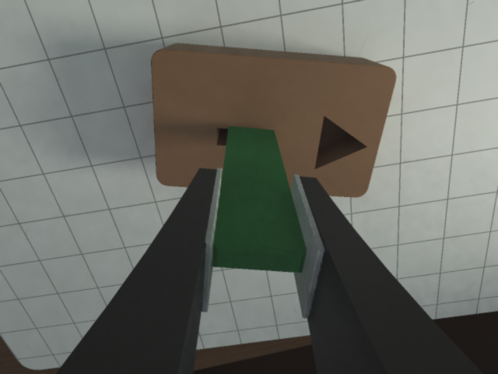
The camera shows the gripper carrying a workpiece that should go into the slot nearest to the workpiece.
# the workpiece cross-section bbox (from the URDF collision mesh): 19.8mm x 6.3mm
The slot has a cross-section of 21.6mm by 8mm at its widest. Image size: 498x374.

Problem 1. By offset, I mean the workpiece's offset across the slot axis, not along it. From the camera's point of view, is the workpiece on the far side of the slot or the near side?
The near side
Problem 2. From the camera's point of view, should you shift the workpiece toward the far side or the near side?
The far side
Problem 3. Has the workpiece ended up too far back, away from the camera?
No
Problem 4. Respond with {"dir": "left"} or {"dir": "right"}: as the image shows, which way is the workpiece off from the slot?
{"dir": "right"}
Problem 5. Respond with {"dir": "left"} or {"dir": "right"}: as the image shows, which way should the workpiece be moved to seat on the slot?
{"dir": "left"}
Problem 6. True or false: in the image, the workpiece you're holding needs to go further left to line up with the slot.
True
